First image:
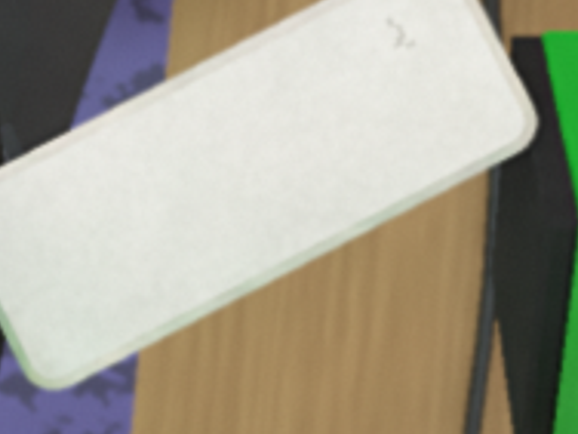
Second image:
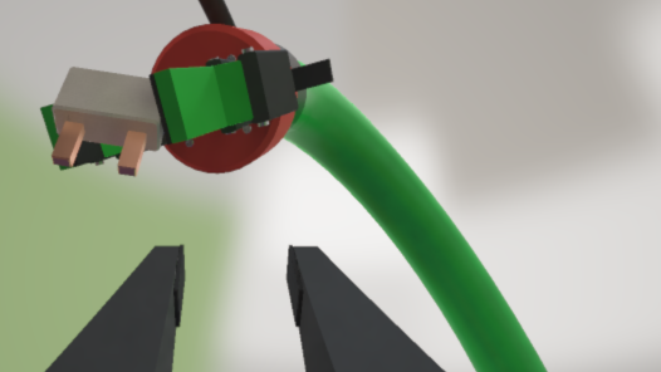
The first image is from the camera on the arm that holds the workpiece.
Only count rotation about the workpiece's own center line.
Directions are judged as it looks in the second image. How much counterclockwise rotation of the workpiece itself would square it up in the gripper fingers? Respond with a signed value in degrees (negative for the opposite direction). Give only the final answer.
27.4
